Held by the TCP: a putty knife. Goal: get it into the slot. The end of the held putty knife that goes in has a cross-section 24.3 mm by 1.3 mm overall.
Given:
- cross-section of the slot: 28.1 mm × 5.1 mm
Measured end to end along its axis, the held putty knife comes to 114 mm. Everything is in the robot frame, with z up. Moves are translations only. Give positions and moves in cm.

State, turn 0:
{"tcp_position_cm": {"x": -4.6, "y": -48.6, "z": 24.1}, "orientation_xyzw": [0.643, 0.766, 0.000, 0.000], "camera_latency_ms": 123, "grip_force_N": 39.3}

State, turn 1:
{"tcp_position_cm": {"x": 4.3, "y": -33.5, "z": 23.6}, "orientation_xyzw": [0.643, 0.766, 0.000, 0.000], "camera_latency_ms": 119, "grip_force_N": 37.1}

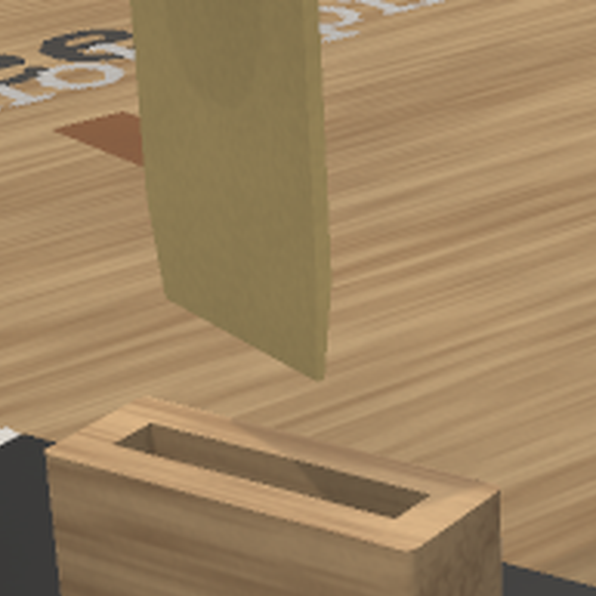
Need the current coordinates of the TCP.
{"x": 4.3, "y": -33.5, "z": 23.6}
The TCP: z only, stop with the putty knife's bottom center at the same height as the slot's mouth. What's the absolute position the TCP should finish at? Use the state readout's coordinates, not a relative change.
{"x": 4.3, "y": -33.5, "z": 22.4}
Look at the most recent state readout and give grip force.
37.1 N
